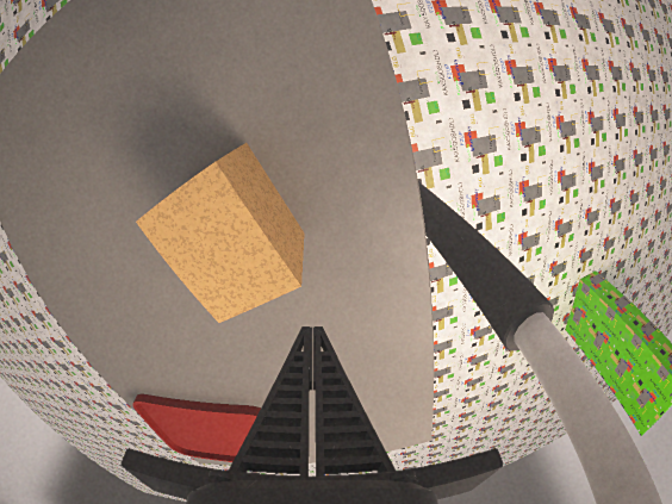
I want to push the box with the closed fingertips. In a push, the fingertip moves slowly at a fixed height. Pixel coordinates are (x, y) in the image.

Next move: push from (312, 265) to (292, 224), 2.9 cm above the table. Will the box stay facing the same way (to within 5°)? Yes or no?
No
